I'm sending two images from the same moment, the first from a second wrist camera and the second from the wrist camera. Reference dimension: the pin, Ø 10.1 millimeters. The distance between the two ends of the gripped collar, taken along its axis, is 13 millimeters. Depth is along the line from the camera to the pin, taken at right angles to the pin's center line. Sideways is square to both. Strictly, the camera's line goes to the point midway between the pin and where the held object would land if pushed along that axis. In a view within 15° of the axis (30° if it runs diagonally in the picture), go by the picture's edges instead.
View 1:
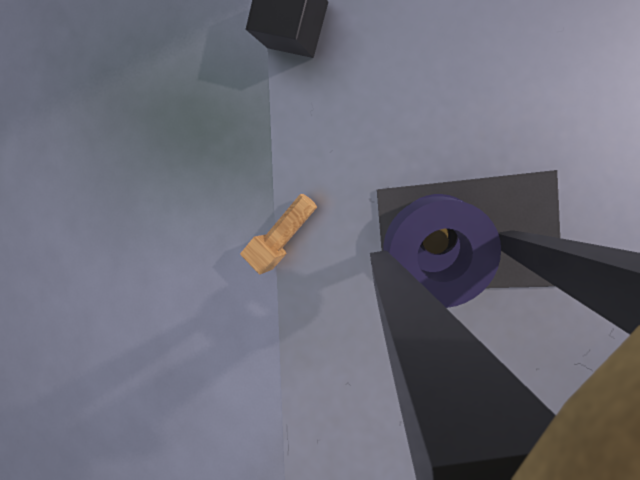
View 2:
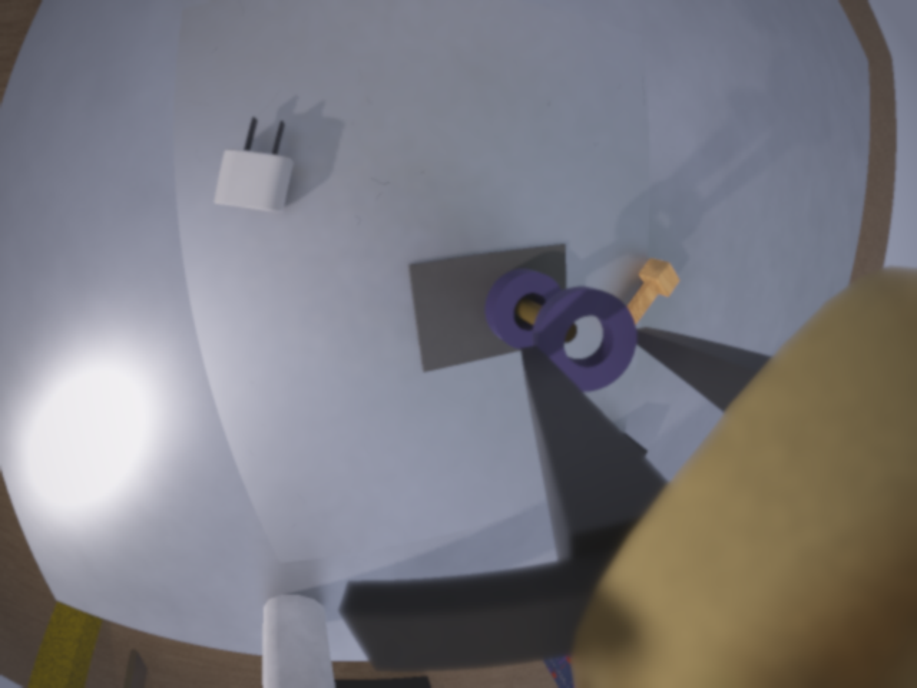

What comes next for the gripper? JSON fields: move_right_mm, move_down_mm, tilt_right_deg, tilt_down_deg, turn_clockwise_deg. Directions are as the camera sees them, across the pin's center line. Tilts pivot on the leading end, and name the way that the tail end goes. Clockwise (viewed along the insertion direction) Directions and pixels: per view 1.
{"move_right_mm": 0.2, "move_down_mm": -1.5, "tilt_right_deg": -18, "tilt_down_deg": -7, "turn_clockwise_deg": 0}
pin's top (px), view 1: (435, 241)
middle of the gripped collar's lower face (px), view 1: (434, 247)
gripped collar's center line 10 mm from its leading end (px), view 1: (442, 253)
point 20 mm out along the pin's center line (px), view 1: (434, 246)
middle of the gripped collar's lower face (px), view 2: (580, 335)
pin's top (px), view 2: (568, 332)
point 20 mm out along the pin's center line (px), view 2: (595, 347)
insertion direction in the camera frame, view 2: [-0.32, -0.31, 0.90]
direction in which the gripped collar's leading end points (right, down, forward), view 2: [0.00, -0.22, 0.98]
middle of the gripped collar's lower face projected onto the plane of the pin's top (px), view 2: (568, 328)
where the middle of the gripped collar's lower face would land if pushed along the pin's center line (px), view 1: (434, 245)
